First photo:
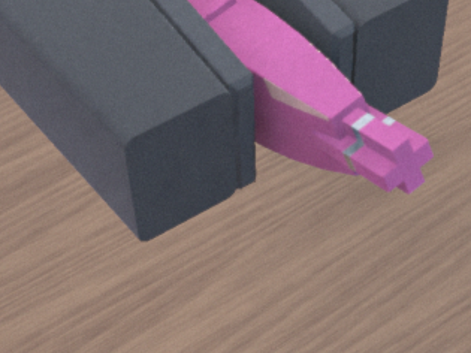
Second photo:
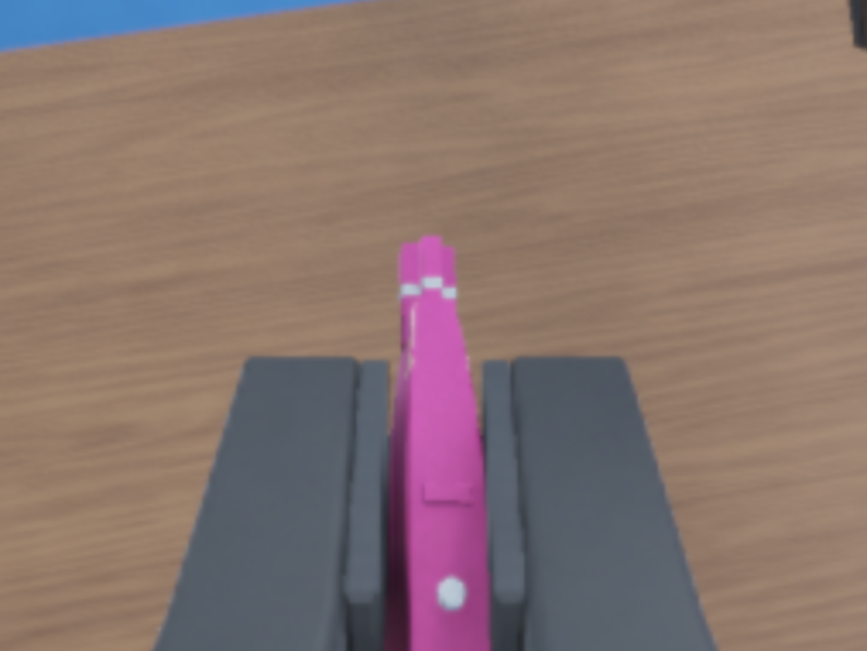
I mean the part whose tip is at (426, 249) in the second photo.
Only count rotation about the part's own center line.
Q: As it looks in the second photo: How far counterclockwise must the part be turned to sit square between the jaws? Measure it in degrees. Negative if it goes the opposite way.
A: 10
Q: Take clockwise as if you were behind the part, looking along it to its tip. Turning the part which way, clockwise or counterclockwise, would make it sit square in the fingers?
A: Counterclockwise
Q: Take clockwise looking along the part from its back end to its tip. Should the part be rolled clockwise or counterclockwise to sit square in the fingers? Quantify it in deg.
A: 10 deg counterclockwise
